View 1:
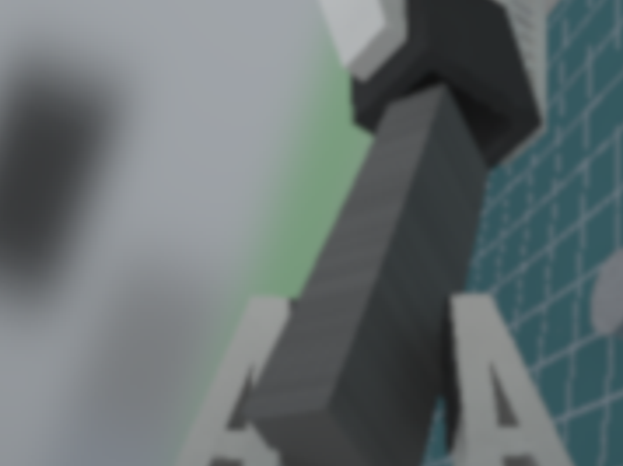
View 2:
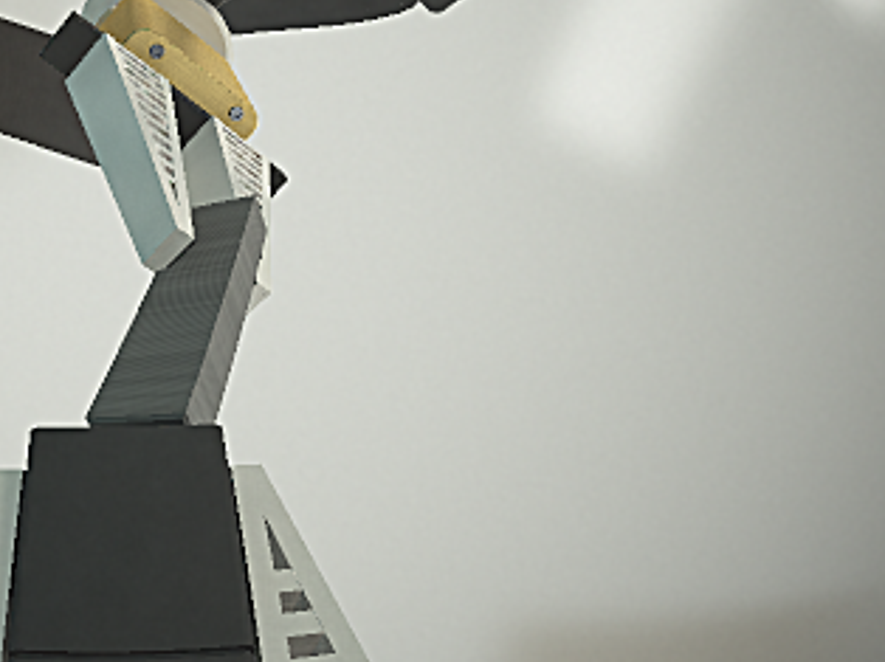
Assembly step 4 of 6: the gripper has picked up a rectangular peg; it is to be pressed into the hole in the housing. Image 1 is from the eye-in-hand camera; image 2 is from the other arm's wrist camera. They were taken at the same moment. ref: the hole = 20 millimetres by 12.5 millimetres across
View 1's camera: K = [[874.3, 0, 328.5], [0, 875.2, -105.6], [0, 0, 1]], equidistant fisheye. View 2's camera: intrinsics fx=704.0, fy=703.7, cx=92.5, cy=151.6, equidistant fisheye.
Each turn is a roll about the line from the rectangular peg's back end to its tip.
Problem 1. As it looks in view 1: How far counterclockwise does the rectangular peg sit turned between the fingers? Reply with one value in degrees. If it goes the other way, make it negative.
+27.3

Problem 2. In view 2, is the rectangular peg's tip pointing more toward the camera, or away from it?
Toward
